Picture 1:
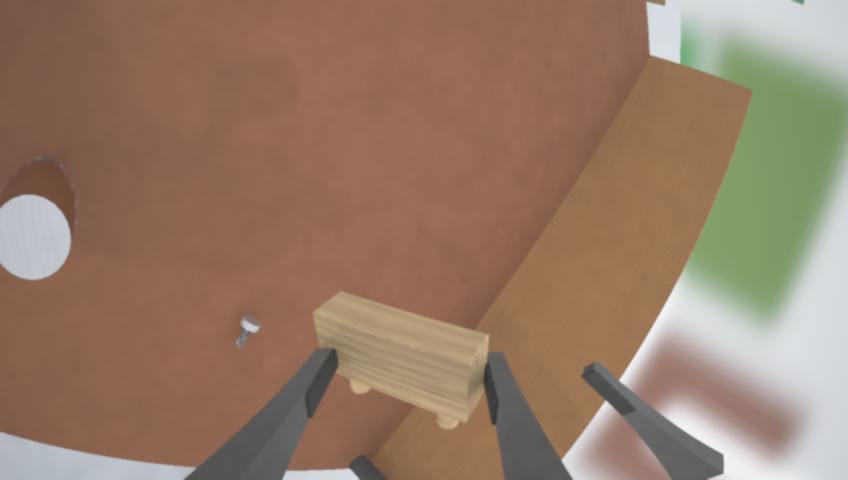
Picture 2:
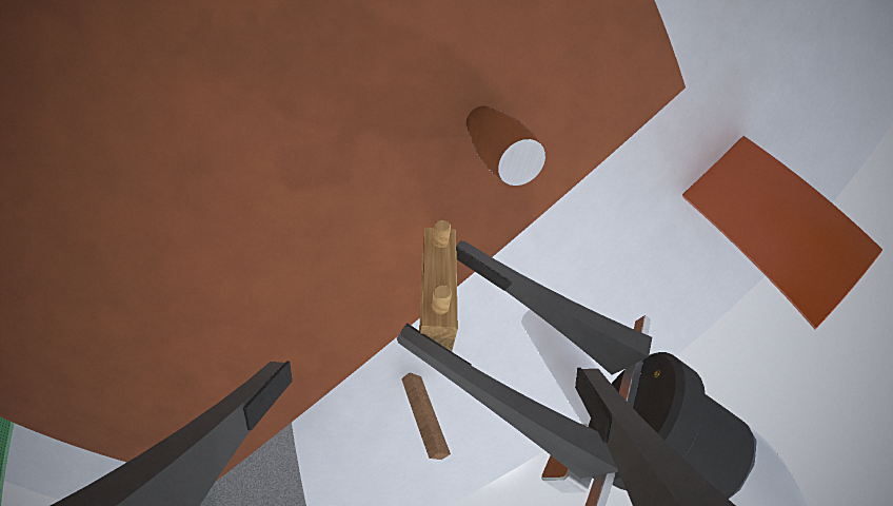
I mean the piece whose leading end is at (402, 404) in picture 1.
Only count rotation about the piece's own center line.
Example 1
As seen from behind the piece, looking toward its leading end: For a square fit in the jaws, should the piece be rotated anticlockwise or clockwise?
anticlockwise
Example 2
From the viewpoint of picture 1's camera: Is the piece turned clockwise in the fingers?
yes
